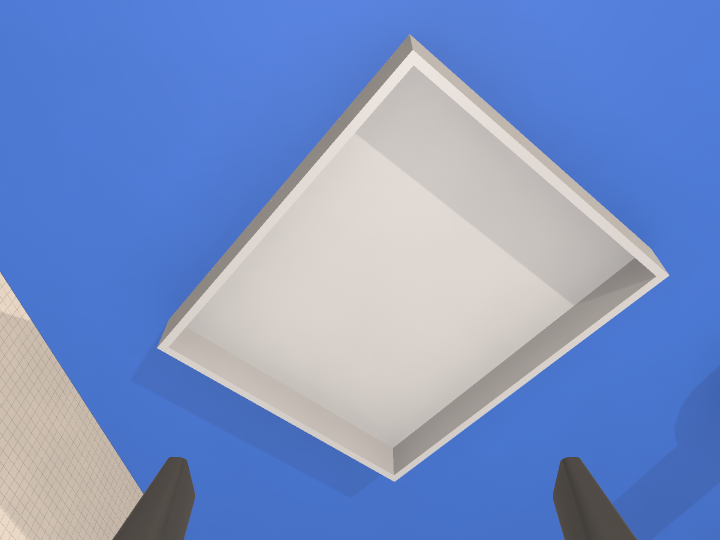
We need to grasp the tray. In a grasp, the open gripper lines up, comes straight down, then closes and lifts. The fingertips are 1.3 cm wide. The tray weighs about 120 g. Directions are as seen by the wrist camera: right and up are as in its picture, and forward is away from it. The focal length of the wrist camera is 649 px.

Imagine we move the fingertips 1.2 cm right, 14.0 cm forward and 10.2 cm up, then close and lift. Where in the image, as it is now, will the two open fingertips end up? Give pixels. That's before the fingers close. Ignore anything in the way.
[310, 113] and [480, 112]

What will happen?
A finger hits the tray on the way in.

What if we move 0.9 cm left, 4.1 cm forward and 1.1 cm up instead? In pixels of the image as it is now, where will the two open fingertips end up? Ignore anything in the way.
[196, 379] and [468, 379]

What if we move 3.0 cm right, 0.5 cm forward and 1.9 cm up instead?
[354, 373] and [707, 372]
